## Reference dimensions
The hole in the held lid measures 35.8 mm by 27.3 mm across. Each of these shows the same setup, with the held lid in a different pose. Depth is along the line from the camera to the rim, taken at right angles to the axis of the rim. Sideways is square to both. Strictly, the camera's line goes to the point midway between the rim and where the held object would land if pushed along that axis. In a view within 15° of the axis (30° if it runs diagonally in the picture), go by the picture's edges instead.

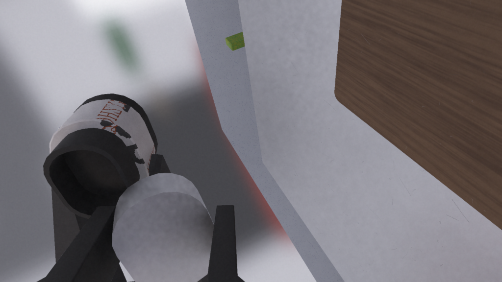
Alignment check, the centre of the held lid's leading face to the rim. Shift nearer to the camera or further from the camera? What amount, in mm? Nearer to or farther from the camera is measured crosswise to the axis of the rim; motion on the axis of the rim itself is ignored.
1 mm nearer

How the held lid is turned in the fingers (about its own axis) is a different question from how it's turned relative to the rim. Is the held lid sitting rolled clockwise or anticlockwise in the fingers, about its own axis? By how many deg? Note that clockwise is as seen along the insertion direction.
19 degrees anticlockwise

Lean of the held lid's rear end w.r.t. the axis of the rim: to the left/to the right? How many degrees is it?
8 degrees right

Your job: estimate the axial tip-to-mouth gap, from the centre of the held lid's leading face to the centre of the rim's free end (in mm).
9

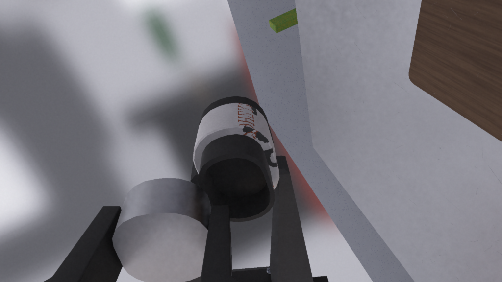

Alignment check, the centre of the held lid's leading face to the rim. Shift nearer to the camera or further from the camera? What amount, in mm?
12 mm nearer

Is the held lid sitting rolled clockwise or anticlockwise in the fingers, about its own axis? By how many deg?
0 degrees

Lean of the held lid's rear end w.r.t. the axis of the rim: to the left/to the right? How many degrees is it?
5 degrees right

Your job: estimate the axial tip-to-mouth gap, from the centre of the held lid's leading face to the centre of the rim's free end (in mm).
4

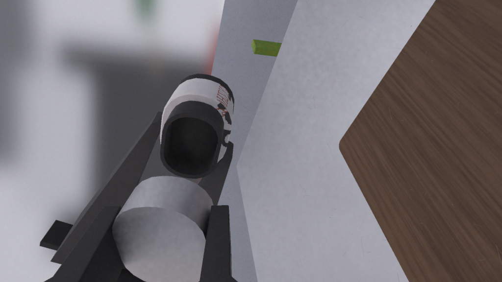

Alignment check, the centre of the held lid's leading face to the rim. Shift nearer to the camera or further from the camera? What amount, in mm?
12 mm nearer

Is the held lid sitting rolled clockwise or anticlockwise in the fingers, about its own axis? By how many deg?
0 degrees

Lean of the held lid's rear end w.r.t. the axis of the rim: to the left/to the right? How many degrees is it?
4 degrees left

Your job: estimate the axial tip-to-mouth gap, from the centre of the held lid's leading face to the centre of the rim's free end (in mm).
29
